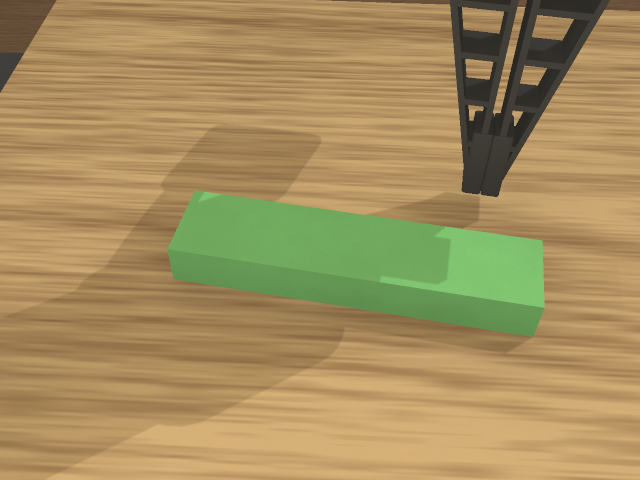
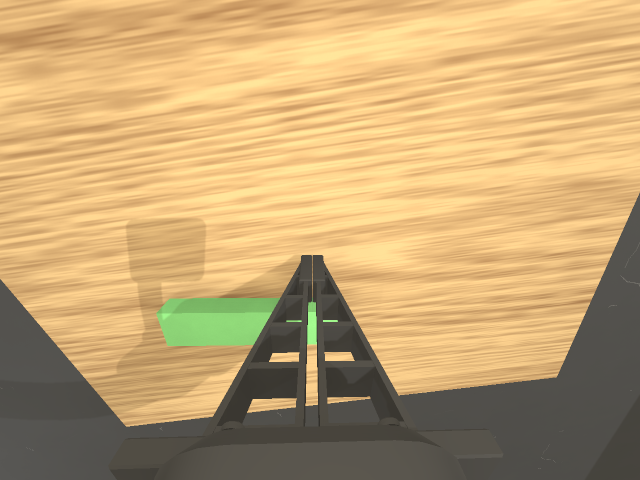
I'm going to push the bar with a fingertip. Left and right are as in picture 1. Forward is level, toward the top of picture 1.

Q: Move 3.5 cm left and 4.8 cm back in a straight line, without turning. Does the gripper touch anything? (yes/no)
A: yes
